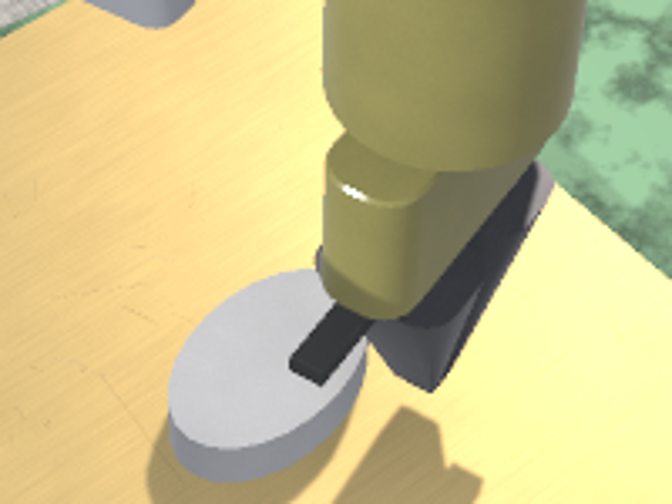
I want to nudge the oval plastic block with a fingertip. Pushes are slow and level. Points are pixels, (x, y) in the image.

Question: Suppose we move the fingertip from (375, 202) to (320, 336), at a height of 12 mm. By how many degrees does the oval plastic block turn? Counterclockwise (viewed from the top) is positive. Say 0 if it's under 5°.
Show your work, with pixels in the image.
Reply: In the image, it goes mostly down.
The center of mass is at (269, 373). Projected to the push's height, it's at (269, 365).
The push's line passes right of the center of mass.
Pushing down, right of the center of mass, turns it clockwise.
Answer: -13
